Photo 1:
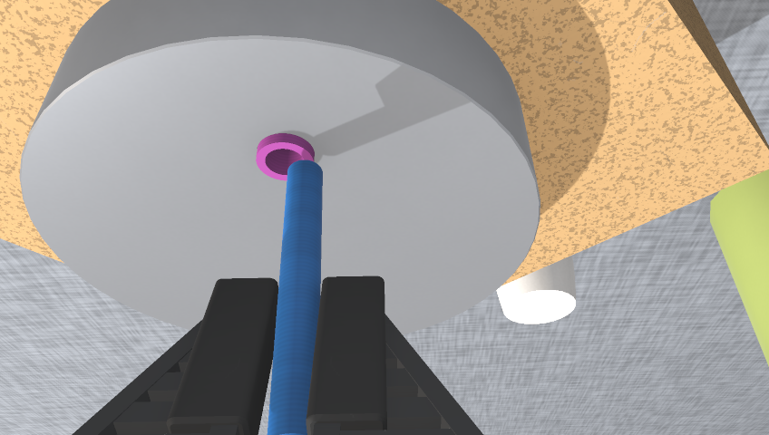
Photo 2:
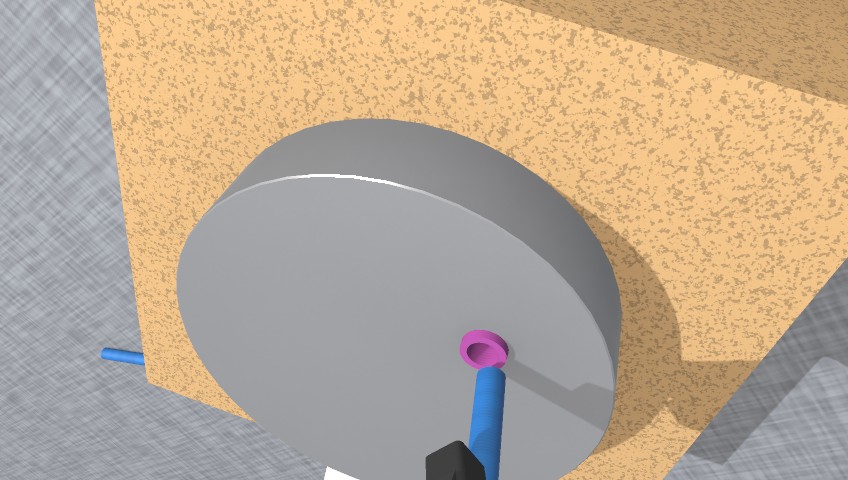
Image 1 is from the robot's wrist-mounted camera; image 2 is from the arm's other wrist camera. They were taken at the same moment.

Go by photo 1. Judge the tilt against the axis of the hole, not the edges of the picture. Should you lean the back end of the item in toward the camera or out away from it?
away

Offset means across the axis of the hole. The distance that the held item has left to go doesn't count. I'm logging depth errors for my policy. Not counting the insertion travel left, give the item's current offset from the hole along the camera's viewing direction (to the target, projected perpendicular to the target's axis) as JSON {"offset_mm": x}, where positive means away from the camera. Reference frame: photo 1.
{"offset_mm": -1.1}

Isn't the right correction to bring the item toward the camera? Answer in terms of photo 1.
No

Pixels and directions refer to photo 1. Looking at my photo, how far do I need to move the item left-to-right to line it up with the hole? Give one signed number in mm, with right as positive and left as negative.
-3.5 mm

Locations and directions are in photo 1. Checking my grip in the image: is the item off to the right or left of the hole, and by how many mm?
Right, 3.5 mm
